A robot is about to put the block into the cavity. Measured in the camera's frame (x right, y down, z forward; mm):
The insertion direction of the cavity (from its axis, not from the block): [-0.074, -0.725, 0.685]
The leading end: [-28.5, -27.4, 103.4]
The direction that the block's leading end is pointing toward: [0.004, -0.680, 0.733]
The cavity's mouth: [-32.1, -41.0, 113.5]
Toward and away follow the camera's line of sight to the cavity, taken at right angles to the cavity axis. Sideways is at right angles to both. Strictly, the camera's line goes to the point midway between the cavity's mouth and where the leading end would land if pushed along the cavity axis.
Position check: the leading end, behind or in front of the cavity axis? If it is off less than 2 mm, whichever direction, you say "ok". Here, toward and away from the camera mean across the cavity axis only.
ok

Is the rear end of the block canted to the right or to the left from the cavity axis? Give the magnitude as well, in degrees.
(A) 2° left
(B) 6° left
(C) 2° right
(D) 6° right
B

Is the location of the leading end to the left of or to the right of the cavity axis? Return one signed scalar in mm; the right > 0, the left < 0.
3.0

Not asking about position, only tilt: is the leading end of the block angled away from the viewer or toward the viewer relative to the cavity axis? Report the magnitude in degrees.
away, 2°
